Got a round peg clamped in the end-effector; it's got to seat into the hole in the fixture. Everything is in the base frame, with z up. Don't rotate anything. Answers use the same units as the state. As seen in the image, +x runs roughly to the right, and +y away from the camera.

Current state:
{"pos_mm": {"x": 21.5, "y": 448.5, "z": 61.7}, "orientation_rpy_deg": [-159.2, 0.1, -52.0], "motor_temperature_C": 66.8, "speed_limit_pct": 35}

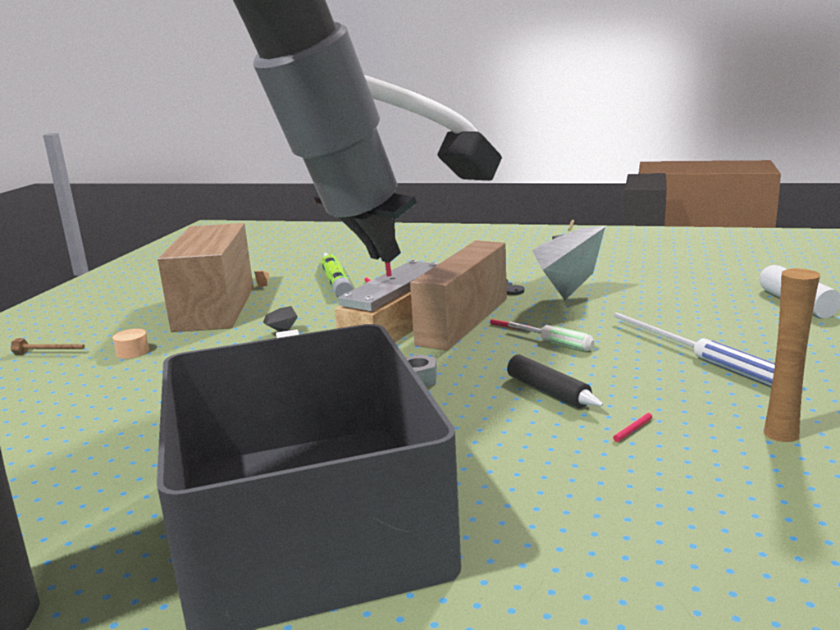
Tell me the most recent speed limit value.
35%
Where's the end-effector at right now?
{"x": 21.5, "y": 448.5, "z": 61.7}
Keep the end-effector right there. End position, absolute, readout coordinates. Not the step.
{"x": 21.5, "y": 448.5, "z": 61.7}
